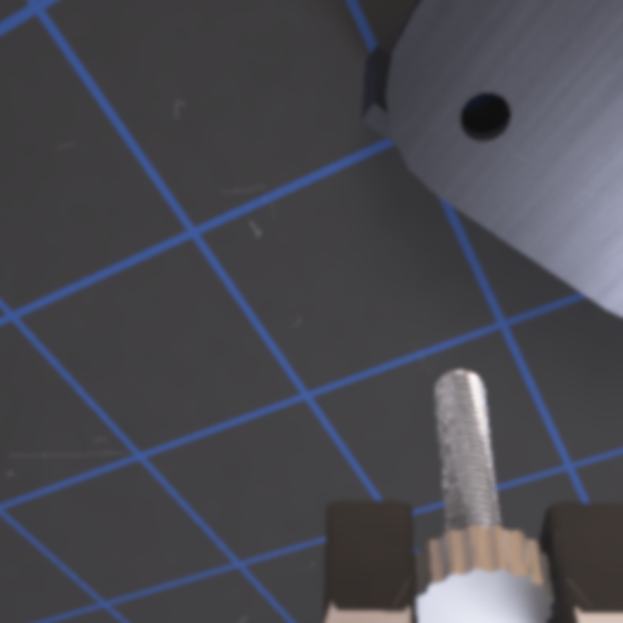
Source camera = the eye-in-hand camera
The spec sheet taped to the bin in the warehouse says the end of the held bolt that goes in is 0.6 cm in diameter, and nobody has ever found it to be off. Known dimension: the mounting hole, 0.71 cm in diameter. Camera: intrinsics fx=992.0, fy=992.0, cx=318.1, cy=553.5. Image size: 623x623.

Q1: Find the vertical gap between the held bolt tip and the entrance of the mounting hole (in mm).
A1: 41.5 mm

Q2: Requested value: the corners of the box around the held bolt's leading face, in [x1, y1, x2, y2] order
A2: [435, 369, 482, 405]

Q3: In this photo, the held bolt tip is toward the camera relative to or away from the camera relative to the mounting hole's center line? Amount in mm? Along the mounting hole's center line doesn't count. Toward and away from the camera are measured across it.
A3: Away, 12.3 mm

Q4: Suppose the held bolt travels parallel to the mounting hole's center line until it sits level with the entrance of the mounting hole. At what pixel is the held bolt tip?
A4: (449, 202)

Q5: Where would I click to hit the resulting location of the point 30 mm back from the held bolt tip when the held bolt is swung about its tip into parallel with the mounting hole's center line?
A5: (468, 579)

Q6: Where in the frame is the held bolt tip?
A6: (458, 387)

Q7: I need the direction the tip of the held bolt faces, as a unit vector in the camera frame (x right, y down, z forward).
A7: [0.02, -0.77, 0.64]

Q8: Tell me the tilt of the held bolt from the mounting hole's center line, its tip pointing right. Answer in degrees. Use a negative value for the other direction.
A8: -2

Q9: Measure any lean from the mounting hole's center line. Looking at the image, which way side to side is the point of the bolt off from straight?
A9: Left

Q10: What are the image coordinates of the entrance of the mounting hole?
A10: (485, 117)

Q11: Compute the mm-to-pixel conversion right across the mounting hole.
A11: 7.3

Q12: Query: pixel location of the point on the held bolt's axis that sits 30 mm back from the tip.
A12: (478, 577)

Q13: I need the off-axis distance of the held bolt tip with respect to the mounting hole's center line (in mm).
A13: 13.7 mm
